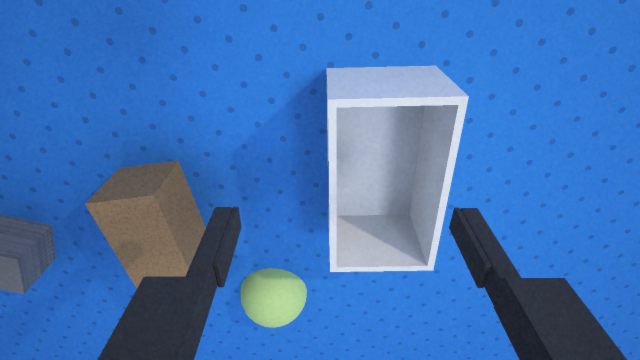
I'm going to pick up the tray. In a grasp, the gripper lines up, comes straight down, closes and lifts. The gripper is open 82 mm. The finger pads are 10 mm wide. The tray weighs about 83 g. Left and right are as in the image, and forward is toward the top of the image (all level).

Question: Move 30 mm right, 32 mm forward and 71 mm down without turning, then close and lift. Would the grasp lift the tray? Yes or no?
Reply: Yes

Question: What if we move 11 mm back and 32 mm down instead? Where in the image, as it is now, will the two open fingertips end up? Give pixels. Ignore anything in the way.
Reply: (255, 194) and (425, 195)

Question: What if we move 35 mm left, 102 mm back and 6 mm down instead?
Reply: (202, 355) and (349, 356)

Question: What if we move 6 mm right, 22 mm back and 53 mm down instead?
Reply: (274, 188) and (423, 189)
